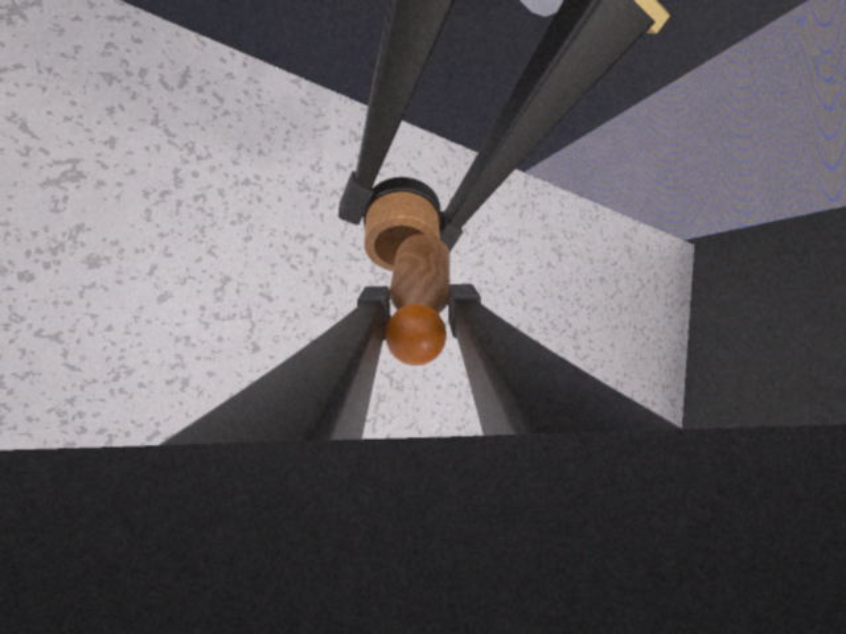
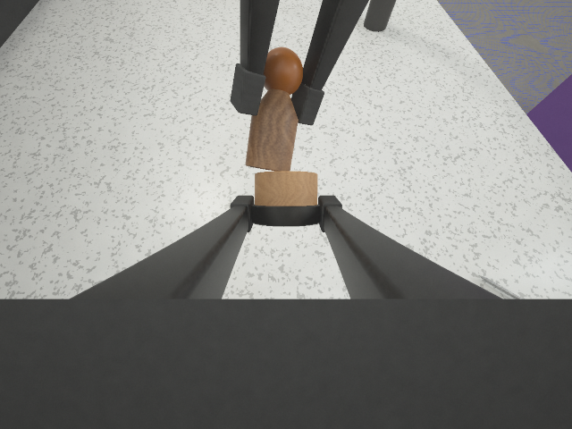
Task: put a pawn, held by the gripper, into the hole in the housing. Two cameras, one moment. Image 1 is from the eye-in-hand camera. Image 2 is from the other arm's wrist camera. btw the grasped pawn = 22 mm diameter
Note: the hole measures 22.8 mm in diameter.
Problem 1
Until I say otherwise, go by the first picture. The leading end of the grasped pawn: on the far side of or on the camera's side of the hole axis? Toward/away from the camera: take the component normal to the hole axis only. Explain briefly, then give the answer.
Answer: The first picture: leading end at (423, 257), hole at (402, 247)
The second picture: leading end at (267, 169), hole at (286, 174)
Let g be the gap along the axis, d the offset away from the first picture's camera, and s the offset to the right in the first picture
s ≈ 8.5 mm
In the first picture it looks 3.7 mm out along the axis: 0.69 g + 0.73 d - 0.03 s = 3.7
In the second picture it looks 2.3 mm out along the axis: 1.0 g - 0.07 d + 0.04 s = 2.3
Solving: g = 2.2 mm, d = 3.3 mm
Final answer: Far side

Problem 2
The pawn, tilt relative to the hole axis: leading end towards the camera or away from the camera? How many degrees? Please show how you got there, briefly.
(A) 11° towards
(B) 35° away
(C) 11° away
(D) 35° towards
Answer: Leading end at (423, 257)
50 mm back along its center line: (414, 349)
If it were straight, that would be at (427, 366)
The difference has a component of 14.1 px towards the camera
At about 1.54 px/mm, that's 14.1 / 1.54 = 9.2 mm
Its rear end leans asin(9.2 / 50) = 11° that way, so its leading end points away from the camera
Final answer: C
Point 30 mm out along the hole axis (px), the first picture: (401, 306)
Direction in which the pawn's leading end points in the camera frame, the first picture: [0.05, -0.68, 0.73]
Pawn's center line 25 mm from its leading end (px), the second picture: (275, 116)
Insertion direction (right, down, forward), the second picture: [0.00, 1.00, 0.06]
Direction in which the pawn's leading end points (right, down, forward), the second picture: [-0.16, 0.97, 0.18]
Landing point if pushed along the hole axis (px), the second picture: (267, 173)
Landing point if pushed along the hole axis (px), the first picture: (423, 253)
